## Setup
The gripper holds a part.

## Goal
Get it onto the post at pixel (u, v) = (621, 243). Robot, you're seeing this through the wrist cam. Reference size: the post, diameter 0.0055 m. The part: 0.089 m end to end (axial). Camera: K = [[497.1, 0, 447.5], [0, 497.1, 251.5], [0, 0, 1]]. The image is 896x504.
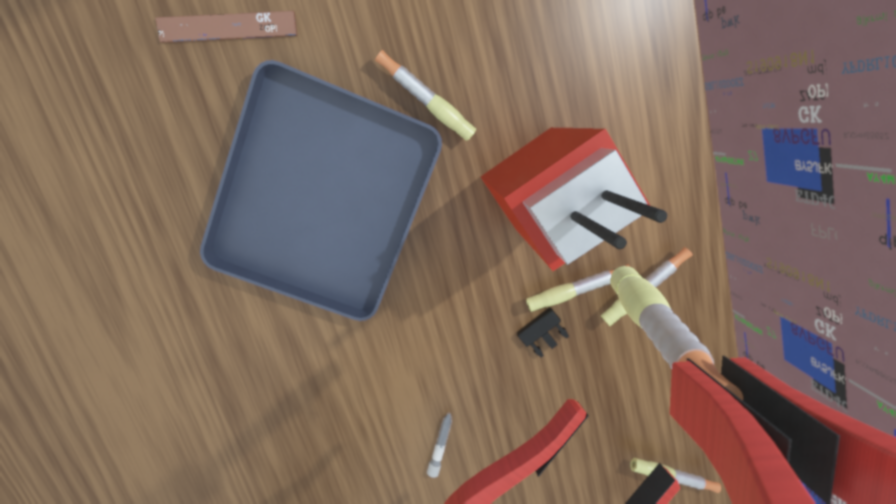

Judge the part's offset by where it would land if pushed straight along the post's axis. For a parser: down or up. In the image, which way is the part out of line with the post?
down
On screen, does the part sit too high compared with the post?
No
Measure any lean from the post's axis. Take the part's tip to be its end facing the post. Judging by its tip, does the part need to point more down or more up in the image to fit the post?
down
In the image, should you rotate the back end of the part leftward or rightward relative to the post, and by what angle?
Rightward, 7°
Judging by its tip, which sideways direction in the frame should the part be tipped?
Left
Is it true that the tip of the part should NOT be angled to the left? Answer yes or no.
no
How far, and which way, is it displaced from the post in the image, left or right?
2.0 mm right
